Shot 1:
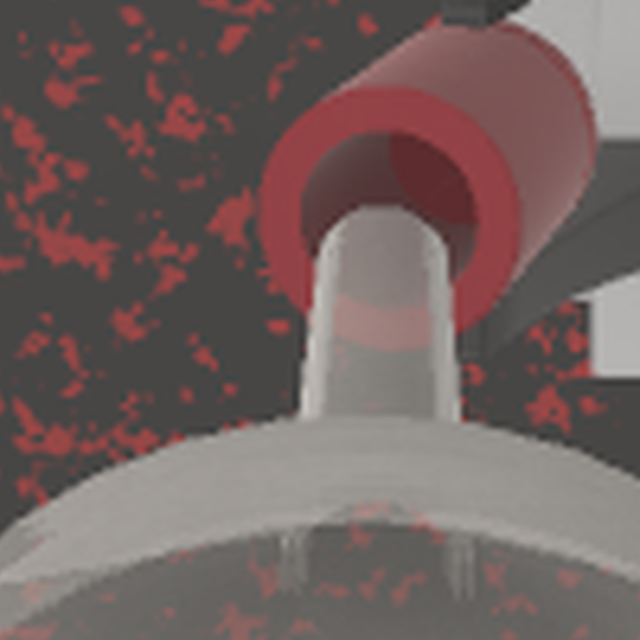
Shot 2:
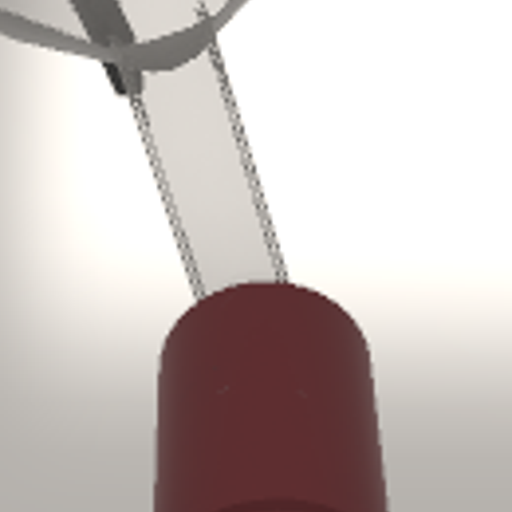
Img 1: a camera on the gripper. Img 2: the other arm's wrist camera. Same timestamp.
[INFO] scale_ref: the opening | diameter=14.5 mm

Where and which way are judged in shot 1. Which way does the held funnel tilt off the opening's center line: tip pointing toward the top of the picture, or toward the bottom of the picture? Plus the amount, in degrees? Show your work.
Tip at [383, 266]
50 mm back along its center line: [376, 586]
If it were straight, that would be at [215, 432]
The difference has a component of 156.9 px toward the bottom of the picture
At about 15.21 px/mm, that's 156.9 / 15.21 = 10.3 mm
Its tail end leans asin(10.3 / 50) = 12° that way, so its tip points toward the top of the picture
Answer: 12° up

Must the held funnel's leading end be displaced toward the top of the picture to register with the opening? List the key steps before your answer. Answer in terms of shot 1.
Tip at [383, 266], opening at [388, 220]
Gap along the axis ≈ 9.2 mm
Pushed straight in, it lands at [407, 242]
Its miss has a component of 21.0 px toward the bottom of the picture
Scale that way ≈ 12.38 px/mm
Offset = 21.0 / 12.38 = 1.7 mm
Answer: yes

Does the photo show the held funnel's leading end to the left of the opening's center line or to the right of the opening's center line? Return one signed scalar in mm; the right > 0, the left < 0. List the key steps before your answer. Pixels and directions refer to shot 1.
Tip at [383, 266], opening at [388, 220]
Gap along the axis ≈ 9.2 mm
Pushed straight in, it lands at [407, 242]
Its miss has a component of 18.3 px to the right
Scale that way ≈ 12.36 px/mm
Offset = 18.3 / 12.36 = 1.5 mm
Answer: +1.5
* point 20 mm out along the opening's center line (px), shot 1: [332, 273]
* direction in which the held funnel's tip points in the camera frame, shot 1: [-0.07, -0.47, 0.88]
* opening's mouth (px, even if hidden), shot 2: [265, 368]
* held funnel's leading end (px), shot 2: [247, 306]
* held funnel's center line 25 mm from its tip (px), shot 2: [199, 155]
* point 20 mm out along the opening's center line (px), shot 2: [261, 265]
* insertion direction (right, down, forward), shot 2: [0.10, 0.54, -0.83]
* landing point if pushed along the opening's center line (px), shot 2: [249, 356]

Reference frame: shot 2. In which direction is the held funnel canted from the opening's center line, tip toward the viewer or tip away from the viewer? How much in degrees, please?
12° away

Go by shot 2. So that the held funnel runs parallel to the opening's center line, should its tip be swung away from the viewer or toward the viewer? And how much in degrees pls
12° toward

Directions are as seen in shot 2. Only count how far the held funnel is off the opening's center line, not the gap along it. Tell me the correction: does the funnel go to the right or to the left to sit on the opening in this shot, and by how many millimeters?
To the right, 1.6 millimeters

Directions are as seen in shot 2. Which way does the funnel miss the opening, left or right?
left
